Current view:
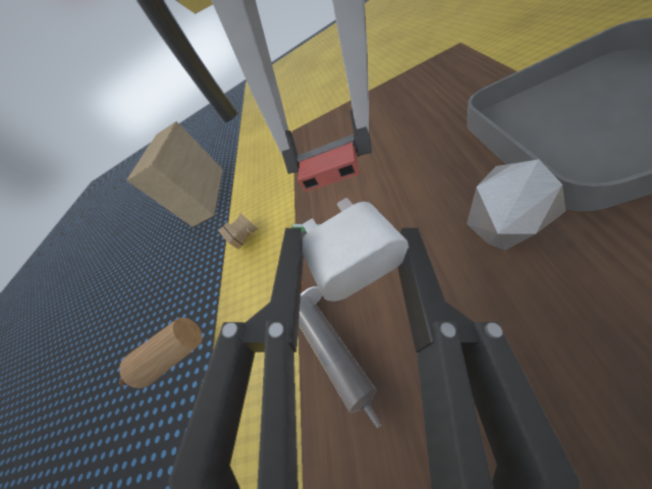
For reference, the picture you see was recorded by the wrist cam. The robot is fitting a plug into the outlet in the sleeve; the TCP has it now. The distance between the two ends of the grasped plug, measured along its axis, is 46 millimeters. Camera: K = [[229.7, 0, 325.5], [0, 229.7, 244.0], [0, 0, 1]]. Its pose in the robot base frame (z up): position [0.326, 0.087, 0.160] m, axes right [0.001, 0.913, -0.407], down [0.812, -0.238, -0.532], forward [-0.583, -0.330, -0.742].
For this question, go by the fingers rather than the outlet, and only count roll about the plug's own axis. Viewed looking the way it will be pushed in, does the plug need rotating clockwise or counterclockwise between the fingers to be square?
clockwise
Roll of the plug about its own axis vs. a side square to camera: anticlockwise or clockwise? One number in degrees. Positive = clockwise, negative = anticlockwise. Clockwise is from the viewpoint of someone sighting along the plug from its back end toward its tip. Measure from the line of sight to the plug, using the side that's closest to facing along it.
5
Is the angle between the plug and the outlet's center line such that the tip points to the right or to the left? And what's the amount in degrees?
left, 23 degrees
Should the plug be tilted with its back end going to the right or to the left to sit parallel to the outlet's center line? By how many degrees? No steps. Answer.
left, 23 degrees
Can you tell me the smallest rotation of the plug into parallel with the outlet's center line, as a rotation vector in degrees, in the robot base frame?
[0, -1, -24]
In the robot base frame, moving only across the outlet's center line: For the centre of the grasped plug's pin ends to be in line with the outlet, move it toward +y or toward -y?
+y
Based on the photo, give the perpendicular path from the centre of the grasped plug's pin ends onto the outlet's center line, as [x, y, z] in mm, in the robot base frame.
[-0.2, 5.4, 9.0]
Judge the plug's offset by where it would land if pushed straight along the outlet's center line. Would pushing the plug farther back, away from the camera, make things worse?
Yes
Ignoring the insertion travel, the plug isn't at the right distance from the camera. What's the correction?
Bring it closer to the camera.
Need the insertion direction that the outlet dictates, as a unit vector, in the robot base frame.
[-1.00, 0.00, -0.02]
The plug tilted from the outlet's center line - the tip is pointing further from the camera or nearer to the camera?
further
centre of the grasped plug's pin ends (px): (325, 212)
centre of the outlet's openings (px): (328, 177)
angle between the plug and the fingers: 24 degrees
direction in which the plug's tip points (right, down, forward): [-0.38, -0.64, 0.66]
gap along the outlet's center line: 17.5 mm
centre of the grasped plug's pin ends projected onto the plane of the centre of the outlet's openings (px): (325, 191)
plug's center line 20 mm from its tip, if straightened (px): (325, 241)
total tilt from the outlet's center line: 24 degrees
